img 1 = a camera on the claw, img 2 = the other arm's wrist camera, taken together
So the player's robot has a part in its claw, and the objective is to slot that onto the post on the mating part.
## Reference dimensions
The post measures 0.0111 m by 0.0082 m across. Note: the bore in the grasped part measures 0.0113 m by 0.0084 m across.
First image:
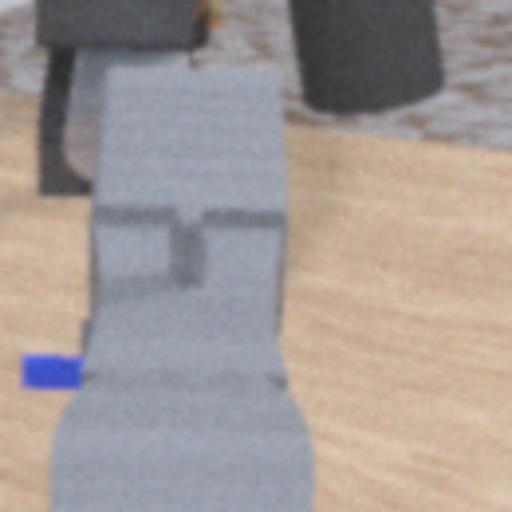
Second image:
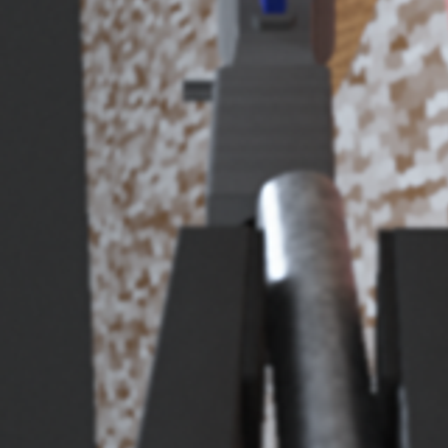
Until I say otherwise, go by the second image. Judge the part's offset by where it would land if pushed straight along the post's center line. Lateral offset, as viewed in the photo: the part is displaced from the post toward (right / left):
Left

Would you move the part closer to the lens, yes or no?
Yes

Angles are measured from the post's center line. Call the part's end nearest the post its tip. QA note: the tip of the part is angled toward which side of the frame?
Left
